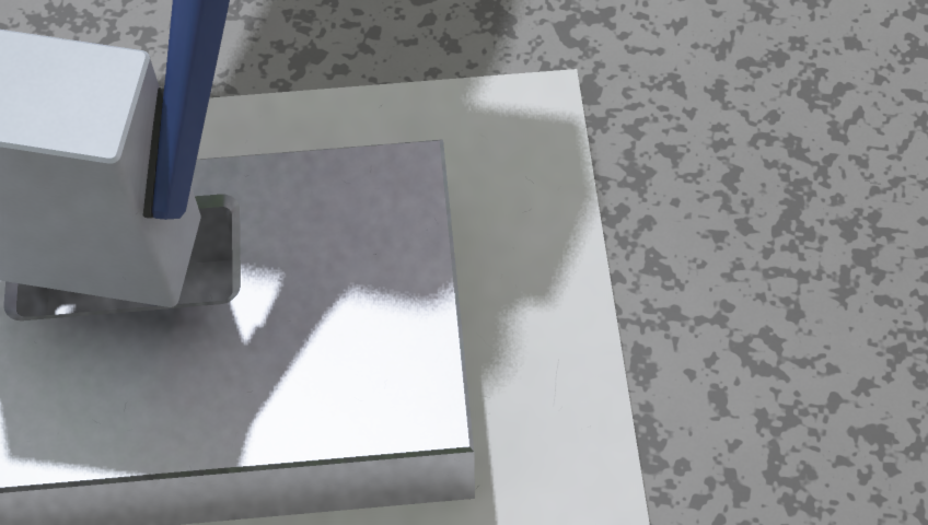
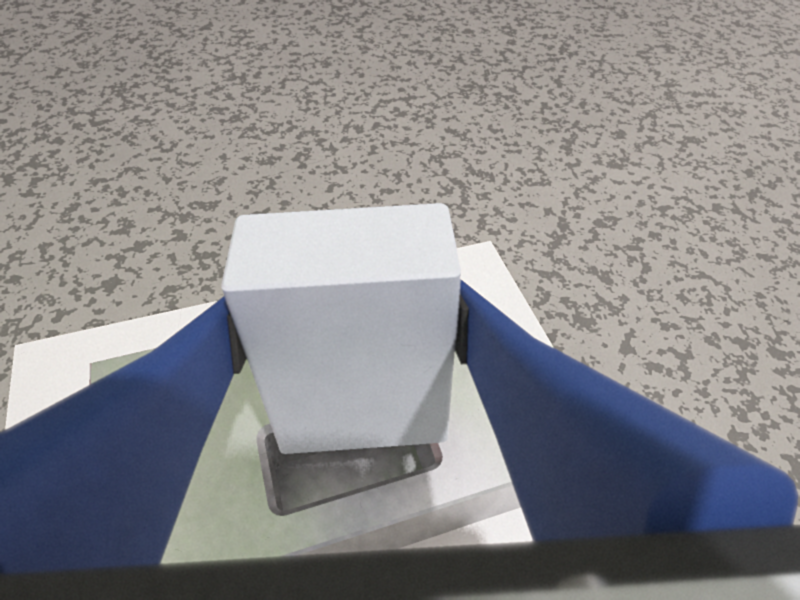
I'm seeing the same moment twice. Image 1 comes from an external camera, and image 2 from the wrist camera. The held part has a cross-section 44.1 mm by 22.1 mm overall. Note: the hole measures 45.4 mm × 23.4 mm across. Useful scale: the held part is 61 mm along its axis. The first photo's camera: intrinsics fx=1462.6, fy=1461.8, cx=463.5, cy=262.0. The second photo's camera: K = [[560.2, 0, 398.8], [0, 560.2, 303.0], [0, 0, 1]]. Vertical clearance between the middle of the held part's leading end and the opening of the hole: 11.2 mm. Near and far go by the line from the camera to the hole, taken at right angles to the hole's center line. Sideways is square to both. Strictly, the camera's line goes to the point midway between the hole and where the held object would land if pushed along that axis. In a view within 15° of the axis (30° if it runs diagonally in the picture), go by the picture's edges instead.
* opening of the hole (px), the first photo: (123, 255)
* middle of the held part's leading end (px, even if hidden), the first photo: (84, 244)
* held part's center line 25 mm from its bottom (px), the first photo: (56, 187)
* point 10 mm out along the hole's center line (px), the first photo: (113, 231)
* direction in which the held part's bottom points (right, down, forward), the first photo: [-0.02, 0.42, 0.91]
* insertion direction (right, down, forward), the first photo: [0.01, 0.50, 0.87]
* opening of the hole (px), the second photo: (348, 446)
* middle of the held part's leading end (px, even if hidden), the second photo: (363, 412)
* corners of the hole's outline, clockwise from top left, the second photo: (262, 432), (411, 391), (438, 461), (276, 510)
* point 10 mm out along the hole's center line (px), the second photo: (347, 430)
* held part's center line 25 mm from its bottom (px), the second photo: (356, 356)
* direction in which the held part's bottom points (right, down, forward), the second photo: [0.02, 0.69, 0.73]
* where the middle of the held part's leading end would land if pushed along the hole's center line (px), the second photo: (364, 431)
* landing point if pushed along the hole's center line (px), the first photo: (97, 271)
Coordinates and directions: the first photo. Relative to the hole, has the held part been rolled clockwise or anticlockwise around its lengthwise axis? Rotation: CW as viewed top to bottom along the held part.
clockwise
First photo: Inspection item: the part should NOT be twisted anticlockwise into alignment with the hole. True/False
False
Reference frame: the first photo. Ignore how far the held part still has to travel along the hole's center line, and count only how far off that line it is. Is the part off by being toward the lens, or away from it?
Toward the lens, 1.0 mm.
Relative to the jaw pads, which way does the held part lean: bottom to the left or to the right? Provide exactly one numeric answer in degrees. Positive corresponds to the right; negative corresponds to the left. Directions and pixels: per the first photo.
-2.8
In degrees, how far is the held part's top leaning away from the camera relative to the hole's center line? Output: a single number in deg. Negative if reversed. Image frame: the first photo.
-5.6
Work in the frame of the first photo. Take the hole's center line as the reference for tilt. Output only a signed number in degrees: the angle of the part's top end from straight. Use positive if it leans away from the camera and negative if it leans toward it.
-5.6
